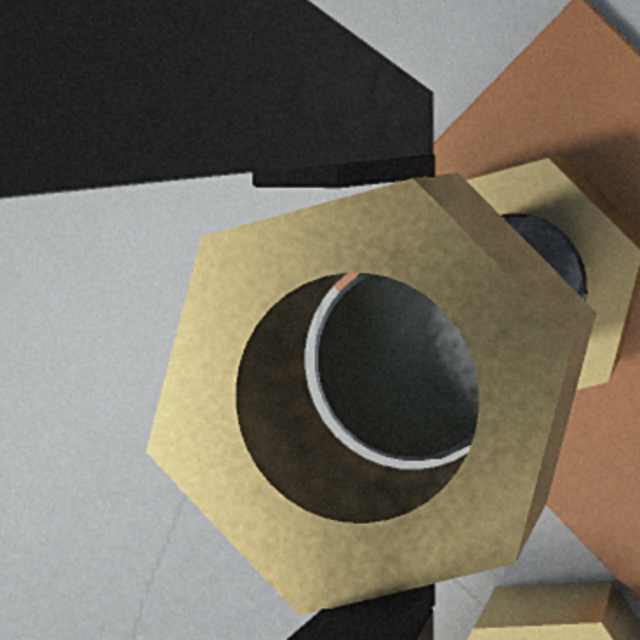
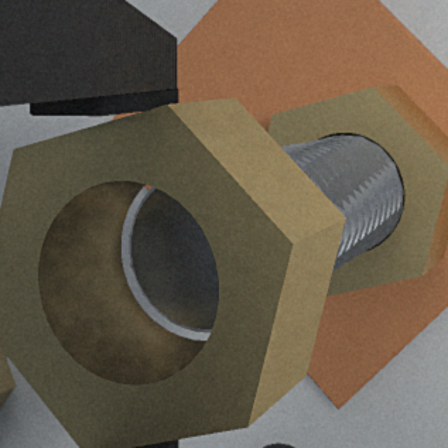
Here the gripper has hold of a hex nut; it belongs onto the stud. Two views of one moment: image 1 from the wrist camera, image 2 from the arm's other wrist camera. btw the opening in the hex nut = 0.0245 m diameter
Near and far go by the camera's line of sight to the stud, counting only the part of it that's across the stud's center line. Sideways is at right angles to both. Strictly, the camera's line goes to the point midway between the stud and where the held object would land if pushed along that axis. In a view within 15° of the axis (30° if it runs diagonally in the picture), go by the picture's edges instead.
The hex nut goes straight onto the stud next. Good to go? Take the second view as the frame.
Yes. It's lined up and straight, so push it straight on.
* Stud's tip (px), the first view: (410, 361)
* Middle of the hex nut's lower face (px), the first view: (409, 361)
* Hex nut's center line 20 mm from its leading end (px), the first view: (357, 396)
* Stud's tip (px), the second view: (200, 250)
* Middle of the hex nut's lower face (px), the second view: (199, 252)
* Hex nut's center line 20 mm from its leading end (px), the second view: (127, 282)
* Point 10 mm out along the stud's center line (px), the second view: (167, 264)
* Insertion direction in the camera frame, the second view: [0.32, 0.00, 0.95]
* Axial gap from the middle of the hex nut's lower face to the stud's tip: 0.3 mm
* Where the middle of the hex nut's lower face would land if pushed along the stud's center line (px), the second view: (200, 251)
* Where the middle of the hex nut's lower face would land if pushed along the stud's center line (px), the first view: (410, 360)
